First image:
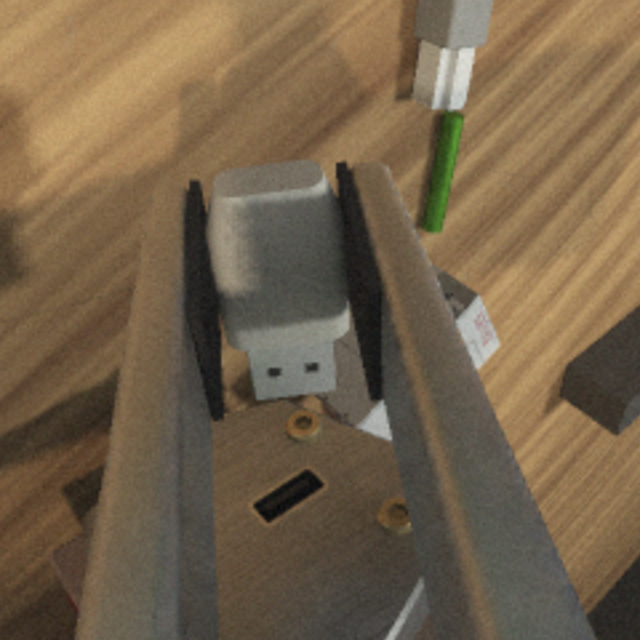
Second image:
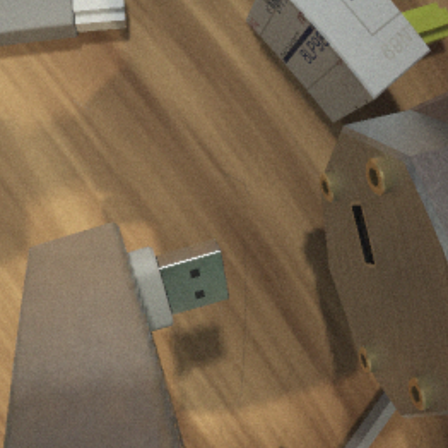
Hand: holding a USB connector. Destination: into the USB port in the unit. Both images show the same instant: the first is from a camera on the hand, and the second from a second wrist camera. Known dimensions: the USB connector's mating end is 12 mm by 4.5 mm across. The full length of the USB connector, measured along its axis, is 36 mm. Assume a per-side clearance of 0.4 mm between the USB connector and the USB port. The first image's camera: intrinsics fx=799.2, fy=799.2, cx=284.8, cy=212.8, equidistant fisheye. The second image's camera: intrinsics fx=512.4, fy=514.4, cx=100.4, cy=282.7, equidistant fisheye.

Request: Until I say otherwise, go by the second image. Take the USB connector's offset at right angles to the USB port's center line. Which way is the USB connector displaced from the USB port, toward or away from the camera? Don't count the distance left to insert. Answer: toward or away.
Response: toward
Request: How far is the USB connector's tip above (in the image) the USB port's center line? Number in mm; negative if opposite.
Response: +1.4
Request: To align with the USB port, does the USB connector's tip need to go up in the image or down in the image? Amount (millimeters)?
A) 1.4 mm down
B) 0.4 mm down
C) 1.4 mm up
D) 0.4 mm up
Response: A
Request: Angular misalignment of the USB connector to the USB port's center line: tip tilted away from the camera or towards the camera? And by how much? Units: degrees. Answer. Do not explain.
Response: 0°
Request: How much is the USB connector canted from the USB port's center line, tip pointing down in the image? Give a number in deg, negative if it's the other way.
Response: 0
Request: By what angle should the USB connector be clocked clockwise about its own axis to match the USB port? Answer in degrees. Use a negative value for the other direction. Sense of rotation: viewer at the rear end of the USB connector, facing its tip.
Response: -32
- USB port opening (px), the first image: x=288, y=495
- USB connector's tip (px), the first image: x=295, y=385
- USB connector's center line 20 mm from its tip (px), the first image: x=281, y=283
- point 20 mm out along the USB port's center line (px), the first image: x=276, y=426
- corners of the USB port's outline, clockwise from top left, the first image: x=251, y=504, x=308, y=468, x=325, y=485, x=268, y=523
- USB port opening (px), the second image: x=363, y=234
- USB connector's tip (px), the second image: x=222, y=269
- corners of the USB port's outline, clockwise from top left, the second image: x=351, y=205, x=360, y=204, x=375, y=264, x=365, y=262
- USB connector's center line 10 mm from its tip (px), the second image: x=173, y=283
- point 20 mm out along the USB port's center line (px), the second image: x=278, y=259
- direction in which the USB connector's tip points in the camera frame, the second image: [0.95, -0.28, -0.11]
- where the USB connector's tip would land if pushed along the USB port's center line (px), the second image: x=369, y=225
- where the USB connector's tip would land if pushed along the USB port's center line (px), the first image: x=311, y=504
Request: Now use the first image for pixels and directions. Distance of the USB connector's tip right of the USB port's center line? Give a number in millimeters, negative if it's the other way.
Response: +3.7
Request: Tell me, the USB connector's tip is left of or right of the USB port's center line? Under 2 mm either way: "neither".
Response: right
